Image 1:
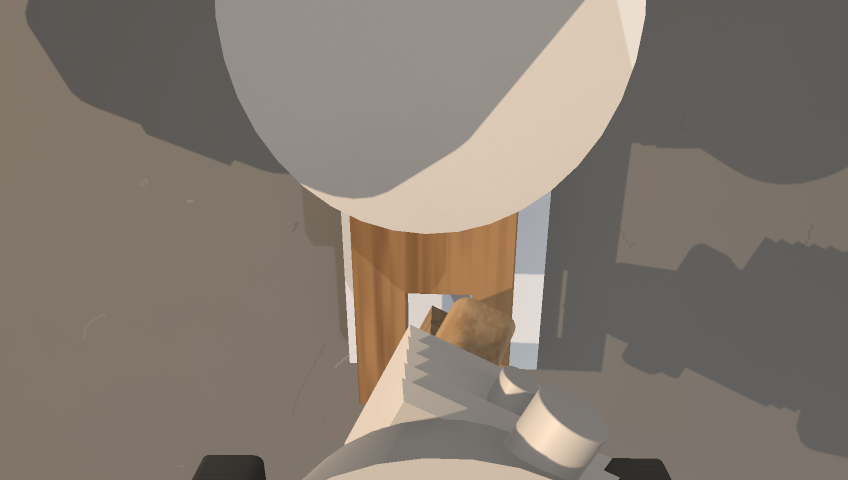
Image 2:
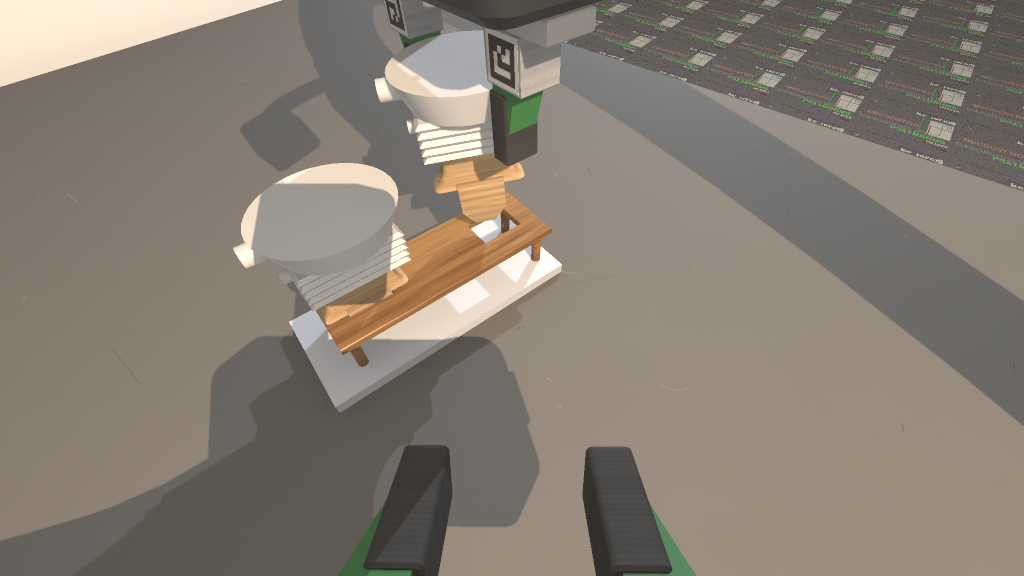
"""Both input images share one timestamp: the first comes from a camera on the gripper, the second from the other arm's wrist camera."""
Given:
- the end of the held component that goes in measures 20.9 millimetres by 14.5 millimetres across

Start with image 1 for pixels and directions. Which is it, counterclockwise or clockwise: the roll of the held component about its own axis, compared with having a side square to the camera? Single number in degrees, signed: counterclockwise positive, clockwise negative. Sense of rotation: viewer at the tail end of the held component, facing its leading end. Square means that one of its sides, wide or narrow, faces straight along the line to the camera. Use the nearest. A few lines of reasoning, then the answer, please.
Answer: Across its leading end, its midline runs from (427, 328) to (454, 341)
Square to the camera, that would run from (426, 334) to (455, 335)
So it's rolled about 26° clockwise
So: -26
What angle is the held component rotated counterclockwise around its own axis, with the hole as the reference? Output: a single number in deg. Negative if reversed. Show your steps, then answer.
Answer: Across its leading end, its midline runs from (427, 328) to (454, 341)
Matched to the hole, that would run from (426, 334) to (455, 335)
So it's rolled about 27° clockwise
So: -27
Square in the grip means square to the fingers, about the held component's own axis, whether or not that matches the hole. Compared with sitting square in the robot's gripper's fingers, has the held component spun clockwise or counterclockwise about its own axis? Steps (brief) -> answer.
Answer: Across its leading end, its midline runs from (427, 328) to (454, 341)
Square in the fingers, that would run from (426, 334) to (455, 335)
So it's rolled about 27° clockwise
So: clockwise
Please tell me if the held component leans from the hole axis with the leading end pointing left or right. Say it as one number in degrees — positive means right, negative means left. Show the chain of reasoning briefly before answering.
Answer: Leading end at (441, 335)
30 mm back along its center line: (438, 412)
If it were straight, that would be at (434, 419)
The difference has a component of 3.8 px right
At about 5.45 px/mm, that's 3.8 / 5.45 = 0.7 mm
Its tail end leans asin(0.7 / 30) = 1° that way, so its leading end points left
So: -1
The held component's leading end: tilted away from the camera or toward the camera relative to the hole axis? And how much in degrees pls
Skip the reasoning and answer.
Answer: away, 3°
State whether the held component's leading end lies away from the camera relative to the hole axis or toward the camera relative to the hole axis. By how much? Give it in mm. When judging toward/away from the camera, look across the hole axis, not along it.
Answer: toward, 4.7 mm
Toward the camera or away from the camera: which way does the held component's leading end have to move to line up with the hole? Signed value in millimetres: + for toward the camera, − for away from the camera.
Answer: -4.7
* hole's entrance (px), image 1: (439, 335)
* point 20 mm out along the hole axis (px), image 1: (435, 383)
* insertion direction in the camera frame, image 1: [0.07, -0.36, 0.93]
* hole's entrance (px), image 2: (493, 224)
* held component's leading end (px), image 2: (484, 216)
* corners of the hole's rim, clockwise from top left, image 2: (467, 225), (501, 207), (520, 223), (485, 242)
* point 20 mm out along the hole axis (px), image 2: (492, 193)
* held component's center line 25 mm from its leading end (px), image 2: (478, 175)
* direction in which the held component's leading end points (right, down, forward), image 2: [0.07, 0.61, 0.79]
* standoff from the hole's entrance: 7.7 mm
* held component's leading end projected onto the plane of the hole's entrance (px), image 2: (485, 227)
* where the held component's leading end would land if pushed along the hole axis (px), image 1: (442, 318)
